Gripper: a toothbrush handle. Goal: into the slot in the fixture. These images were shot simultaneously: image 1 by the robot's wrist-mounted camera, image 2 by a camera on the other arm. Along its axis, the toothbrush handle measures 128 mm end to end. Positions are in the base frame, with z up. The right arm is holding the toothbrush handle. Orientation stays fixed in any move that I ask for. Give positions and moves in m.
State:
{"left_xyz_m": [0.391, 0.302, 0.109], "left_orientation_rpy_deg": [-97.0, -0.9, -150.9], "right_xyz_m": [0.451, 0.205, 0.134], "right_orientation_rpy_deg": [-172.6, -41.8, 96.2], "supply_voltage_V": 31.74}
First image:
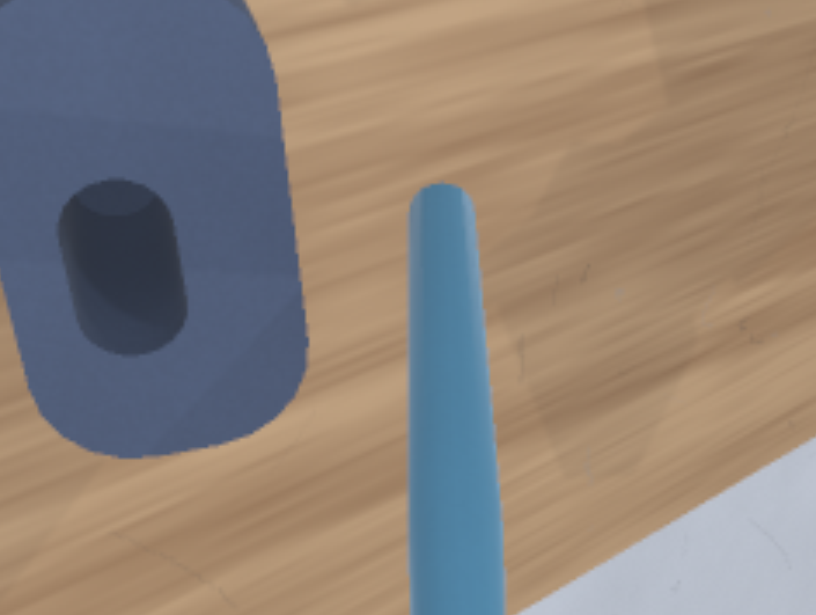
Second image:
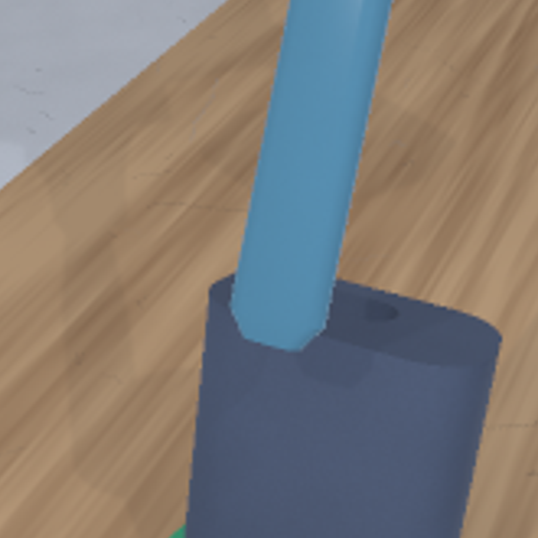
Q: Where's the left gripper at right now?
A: [0.391, 0.302, 0.109]
